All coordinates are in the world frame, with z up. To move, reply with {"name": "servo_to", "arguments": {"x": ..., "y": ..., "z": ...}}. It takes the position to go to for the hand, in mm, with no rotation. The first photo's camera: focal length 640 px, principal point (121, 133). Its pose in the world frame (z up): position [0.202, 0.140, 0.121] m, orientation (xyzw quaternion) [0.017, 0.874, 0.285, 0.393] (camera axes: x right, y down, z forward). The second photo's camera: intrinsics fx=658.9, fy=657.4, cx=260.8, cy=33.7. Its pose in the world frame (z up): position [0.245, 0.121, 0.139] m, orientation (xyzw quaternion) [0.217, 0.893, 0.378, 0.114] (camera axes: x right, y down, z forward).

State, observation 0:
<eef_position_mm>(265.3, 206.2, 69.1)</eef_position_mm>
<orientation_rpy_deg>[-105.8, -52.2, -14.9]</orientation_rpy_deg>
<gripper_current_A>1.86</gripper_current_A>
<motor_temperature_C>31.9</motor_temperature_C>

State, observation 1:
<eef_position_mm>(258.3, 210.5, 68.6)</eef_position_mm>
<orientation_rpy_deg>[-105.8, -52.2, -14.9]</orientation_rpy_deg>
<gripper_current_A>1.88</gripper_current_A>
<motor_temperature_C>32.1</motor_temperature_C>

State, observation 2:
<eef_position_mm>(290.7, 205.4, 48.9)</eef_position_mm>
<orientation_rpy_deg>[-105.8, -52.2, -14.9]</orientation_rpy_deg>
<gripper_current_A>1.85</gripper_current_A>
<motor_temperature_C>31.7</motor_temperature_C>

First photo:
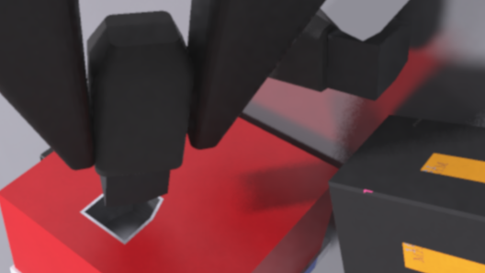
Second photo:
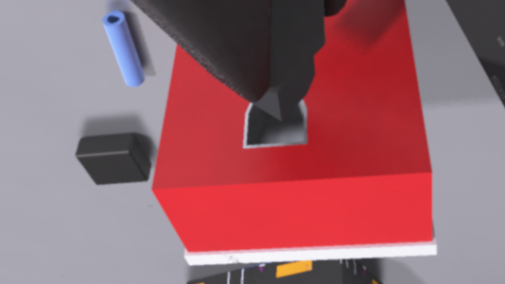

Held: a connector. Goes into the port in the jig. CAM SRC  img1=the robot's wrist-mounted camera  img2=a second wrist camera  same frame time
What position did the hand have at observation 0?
(265.3, 206.2, 69.1)
